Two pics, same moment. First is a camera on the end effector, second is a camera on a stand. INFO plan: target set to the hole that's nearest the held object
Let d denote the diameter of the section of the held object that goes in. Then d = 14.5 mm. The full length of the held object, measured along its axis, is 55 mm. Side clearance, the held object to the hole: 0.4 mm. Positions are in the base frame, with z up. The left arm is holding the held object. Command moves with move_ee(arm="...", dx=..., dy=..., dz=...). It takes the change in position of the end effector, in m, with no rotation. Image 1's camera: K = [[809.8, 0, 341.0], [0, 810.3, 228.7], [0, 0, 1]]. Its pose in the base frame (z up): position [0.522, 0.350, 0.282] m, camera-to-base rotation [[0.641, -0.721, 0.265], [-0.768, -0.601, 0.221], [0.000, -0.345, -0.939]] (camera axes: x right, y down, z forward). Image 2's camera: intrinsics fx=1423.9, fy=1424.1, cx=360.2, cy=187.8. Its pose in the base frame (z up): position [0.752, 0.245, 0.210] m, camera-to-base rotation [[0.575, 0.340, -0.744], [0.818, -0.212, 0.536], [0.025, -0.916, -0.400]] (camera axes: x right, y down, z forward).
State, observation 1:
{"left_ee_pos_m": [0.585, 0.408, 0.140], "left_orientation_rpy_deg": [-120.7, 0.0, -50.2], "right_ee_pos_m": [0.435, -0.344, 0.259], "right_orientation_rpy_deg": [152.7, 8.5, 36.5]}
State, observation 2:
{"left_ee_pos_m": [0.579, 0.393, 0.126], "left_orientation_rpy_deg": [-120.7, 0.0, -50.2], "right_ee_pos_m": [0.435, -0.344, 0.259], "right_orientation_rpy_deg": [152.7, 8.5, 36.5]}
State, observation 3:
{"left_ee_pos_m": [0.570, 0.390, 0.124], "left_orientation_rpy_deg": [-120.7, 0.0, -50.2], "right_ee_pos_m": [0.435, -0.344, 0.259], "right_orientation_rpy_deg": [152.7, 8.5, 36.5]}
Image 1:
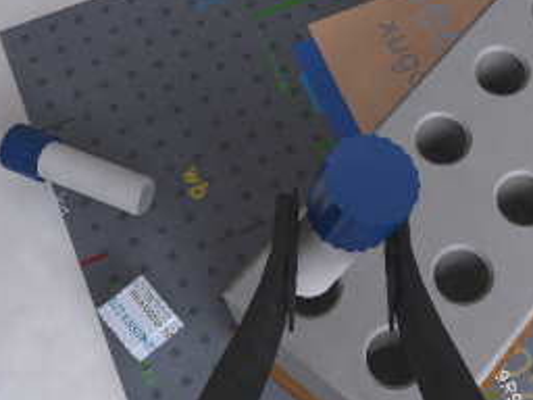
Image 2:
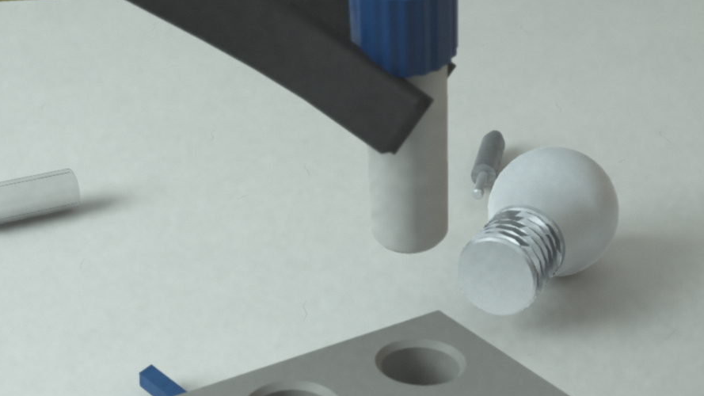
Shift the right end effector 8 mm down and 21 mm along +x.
move_ee(arm="right", dx=0.021, dy=0.000, dz=-0.008)
